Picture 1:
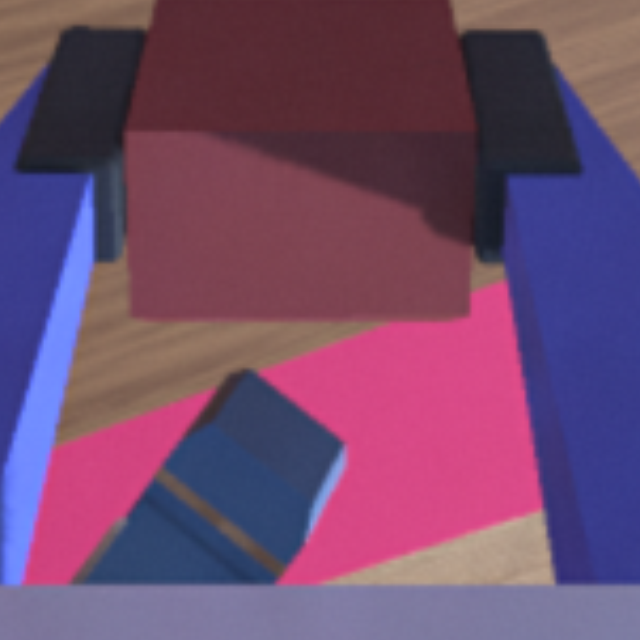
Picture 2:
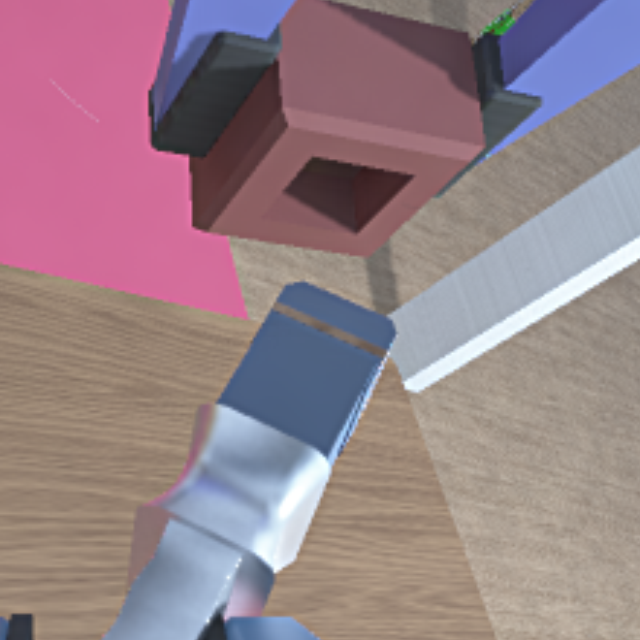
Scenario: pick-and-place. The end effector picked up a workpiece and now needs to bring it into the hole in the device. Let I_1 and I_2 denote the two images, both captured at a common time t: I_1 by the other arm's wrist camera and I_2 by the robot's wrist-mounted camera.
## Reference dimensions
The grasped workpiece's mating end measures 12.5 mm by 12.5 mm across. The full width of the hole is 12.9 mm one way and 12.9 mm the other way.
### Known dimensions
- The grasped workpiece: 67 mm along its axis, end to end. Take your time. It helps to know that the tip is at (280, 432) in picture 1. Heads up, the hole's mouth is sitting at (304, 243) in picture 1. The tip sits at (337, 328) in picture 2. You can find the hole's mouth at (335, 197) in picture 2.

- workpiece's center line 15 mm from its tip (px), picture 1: (184, 564)
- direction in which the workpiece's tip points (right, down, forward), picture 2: [0.47, -0.77, 0.42]
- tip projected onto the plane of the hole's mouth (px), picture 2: (324, 191)
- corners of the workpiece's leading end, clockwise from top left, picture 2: (303, 280), (391, 319), (369, 374), (287, 337)

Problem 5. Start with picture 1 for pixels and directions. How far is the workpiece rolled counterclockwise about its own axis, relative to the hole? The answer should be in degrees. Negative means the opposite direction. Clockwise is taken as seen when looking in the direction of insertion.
19
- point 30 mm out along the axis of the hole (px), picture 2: (359, 444)
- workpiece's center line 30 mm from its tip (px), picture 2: (217, 545)

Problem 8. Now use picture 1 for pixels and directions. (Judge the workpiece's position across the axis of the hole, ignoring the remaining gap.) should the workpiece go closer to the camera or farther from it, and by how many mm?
farther from the camera, 0.7 mm

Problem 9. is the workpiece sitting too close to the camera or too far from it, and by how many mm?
too close to the camera, 0.7 mm

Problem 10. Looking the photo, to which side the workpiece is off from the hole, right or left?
Left

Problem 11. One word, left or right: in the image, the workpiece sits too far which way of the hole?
left

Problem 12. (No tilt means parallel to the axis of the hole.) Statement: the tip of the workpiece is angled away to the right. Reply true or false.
true

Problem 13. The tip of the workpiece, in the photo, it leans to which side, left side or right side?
right

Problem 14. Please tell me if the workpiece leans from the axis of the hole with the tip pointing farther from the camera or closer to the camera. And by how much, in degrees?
farther, 1 degree
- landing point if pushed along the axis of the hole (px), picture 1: (281, 248)
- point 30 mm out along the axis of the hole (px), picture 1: (301, 557)
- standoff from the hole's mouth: 17.0 mm

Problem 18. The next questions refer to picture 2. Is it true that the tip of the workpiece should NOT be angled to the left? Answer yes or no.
no

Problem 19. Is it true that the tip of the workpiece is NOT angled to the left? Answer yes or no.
yes

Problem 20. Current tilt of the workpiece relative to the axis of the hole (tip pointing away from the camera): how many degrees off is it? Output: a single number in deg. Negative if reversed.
19
